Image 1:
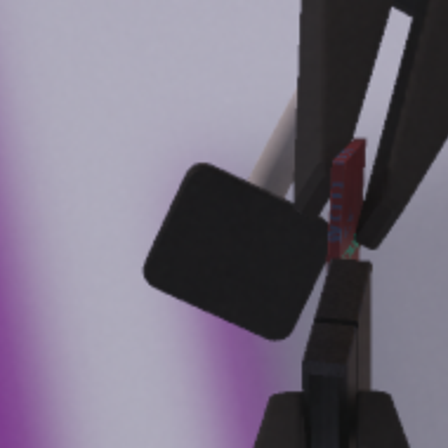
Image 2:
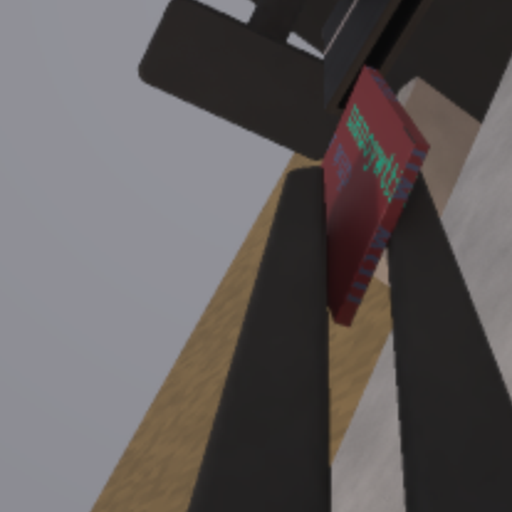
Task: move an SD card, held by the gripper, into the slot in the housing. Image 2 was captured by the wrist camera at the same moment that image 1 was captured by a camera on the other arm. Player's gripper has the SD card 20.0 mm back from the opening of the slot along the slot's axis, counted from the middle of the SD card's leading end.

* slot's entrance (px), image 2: (379, 53)
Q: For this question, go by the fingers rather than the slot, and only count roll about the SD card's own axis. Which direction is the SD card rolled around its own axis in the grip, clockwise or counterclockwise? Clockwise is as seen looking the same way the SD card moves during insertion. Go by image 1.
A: clockwise
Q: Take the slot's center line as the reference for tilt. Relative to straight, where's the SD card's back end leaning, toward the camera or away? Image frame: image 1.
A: It's leaning away from the camera.
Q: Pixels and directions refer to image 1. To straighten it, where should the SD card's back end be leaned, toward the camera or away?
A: It should be leaned toward the camera.
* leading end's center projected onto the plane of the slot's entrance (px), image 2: (334, 59)
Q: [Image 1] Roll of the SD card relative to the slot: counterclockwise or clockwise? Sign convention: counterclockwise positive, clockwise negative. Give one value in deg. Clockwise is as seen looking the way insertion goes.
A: 0
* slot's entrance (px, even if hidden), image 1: (351, 336)
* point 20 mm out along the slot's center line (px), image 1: (369, 259)
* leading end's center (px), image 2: (337, 144)
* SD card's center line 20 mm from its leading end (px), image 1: (349, 213)
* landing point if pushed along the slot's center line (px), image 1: (313, 311)
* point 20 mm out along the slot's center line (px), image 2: (386, 136)
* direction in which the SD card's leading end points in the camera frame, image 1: [-0.16, 0.20, -0.97]
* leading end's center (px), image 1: (334, 236)
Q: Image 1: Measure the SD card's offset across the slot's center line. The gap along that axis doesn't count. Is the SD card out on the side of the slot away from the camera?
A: No
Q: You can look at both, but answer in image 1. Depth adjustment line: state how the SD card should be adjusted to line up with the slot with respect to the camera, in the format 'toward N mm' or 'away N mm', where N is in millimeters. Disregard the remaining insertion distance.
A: away 2.8 mm
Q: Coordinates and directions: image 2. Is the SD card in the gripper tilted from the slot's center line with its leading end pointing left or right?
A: left
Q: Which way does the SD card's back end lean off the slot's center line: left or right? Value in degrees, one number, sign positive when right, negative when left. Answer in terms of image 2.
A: 9
